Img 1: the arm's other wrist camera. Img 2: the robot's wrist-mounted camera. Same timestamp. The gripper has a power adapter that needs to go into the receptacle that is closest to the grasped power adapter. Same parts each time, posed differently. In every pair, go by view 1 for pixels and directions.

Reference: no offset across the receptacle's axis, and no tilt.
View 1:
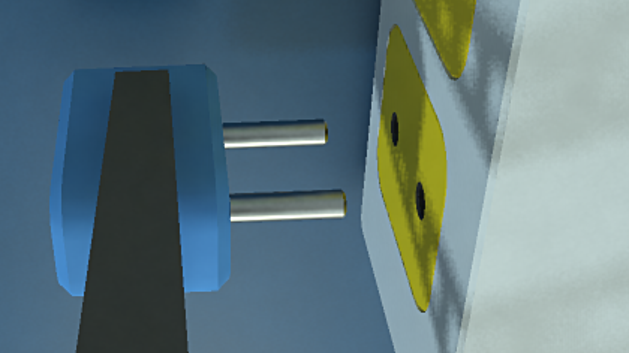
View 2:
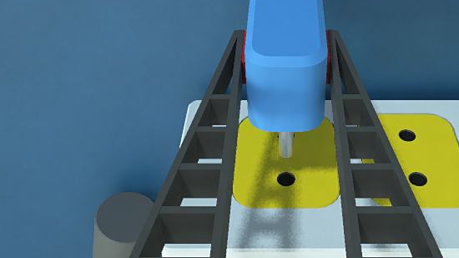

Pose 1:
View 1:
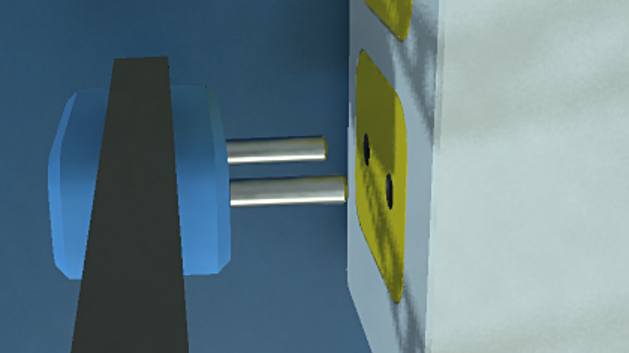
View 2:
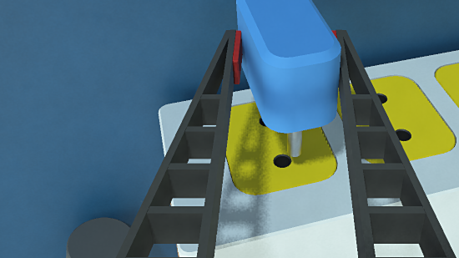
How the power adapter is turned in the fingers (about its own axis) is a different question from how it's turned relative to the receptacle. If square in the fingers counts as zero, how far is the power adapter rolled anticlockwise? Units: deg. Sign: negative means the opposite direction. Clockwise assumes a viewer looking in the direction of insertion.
17
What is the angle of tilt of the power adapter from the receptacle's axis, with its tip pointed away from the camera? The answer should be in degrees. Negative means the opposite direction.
1
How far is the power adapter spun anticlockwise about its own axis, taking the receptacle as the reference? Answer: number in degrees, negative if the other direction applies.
1
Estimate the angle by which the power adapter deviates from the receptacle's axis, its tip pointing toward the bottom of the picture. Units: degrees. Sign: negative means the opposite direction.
0
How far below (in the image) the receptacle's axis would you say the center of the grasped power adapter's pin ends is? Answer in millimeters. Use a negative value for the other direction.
-0.6
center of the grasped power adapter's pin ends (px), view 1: (334, 167)
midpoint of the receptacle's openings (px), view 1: (377, 169)
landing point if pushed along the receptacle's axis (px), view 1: (383, 165)
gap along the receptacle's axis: 7.5 mm

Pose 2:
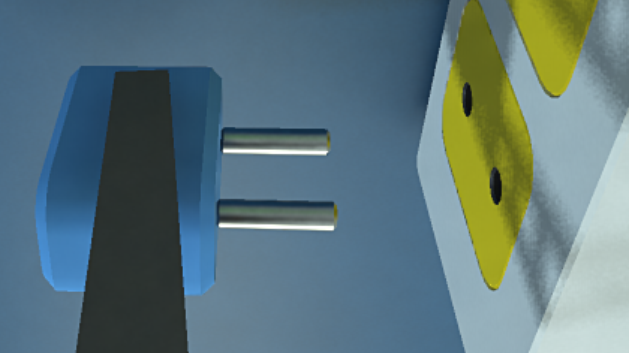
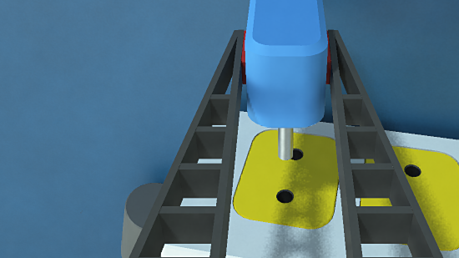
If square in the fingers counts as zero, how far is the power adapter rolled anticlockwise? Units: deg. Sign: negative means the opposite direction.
0
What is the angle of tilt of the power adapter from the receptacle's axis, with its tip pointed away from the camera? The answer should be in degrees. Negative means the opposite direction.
-4
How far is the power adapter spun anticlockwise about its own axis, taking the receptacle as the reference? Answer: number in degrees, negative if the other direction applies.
11
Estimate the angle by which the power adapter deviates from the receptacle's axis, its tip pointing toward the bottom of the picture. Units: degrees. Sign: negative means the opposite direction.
3
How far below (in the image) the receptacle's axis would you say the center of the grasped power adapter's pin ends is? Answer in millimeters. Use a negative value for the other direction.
4.8
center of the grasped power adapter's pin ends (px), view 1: (332, 177)
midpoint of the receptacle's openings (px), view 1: (480, 141)
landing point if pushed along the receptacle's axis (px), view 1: (489, 171)
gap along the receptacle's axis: 23.9 mm

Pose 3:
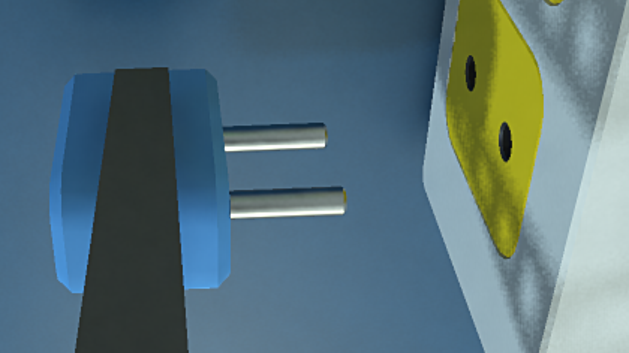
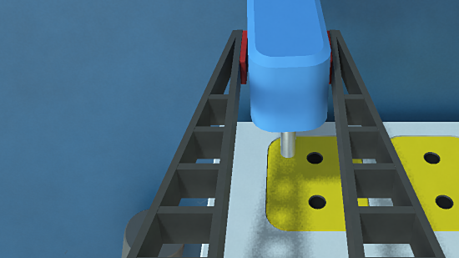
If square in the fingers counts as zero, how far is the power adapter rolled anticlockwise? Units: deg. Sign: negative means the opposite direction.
4
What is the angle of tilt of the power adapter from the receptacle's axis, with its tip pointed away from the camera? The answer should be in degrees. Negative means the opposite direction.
0
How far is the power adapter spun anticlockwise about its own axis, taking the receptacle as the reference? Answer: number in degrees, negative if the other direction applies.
4
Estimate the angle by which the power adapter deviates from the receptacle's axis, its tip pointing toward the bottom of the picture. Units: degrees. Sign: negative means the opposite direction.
0
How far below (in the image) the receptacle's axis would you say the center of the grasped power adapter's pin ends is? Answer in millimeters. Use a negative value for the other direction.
8.3
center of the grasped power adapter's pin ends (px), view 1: (335, 166)
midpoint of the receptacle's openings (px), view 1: (487, 106)
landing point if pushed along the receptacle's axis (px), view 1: (477, 160)
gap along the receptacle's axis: 22.1 mm

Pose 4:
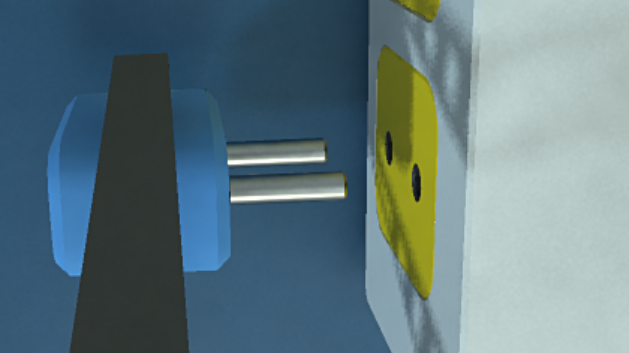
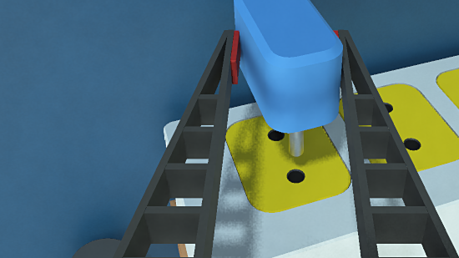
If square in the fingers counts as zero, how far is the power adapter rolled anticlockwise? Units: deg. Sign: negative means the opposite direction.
20
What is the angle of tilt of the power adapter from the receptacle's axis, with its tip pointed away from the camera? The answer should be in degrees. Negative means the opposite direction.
0
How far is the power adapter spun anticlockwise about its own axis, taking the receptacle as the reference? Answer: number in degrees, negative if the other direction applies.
0
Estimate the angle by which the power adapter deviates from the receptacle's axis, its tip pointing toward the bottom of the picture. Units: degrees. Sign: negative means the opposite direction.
0
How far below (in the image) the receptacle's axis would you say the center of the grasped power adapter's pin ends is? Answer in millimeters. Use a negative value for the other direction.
0.0
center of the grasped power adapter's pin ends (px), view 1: (335, 167)
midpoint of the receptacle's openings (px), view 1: (401, 164)
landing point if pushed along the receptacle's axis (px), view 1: (401, 164)
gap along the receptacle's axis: 10.4 mm
